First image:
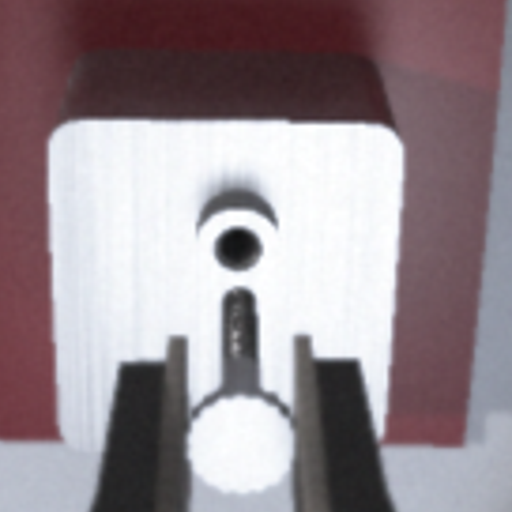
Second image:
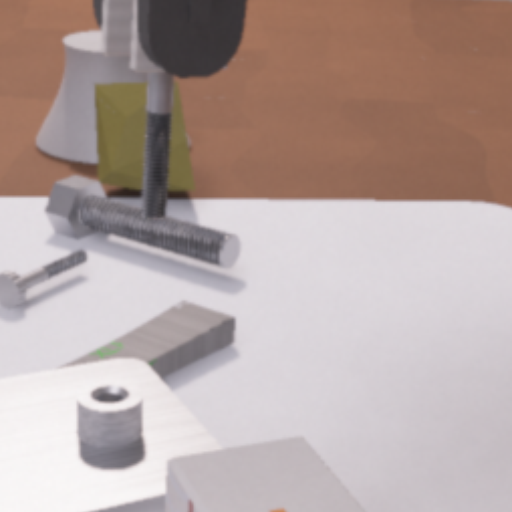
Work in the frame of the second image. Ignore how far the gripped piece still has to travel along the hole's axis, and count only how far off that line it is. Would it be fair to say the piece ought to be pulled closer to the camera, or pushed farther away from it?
pulled

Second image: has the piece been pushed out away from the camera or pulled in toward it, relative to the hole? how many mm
pushed out away from the camera, 2.6 mm

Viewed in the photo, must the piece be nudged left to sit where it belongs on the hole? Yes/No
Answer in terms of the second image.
Yes

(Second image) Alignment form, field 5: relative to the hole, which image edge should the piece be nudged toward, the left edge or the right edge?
Left edge

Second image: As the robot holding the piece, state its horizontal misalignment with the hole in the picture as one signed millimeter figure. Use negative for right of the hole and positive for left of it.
-6.3 mm

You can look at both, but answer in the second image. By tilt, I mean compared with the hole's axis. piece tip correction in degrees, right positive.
2.0

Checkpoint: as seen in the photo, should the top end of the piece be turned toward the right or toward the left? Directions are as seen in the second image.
left

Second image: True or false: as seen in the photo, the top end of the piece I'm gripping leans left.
False
